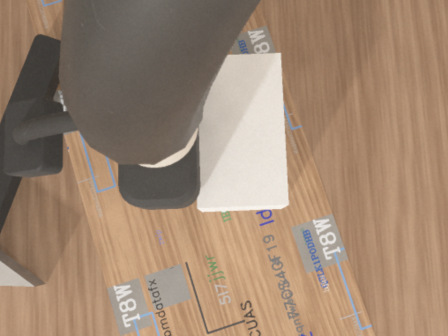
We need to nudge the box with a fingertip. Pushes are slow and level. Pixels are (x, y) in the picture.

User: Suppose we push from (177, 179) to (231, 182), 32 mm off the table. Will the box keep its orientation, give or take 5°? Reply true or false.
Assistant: false
